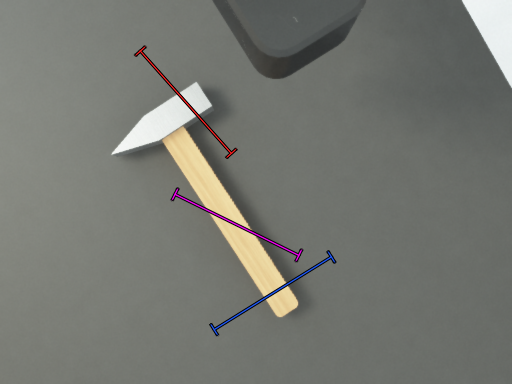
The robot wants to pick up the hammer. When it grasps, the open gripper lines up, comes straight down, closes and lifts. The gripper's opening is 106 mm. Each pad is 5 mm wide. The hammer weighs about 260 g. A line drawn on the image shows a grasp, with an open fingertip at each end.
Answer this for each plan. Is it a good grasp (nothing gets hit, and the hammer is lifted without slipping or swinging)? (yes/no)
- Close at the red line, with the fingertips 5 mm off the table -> yes
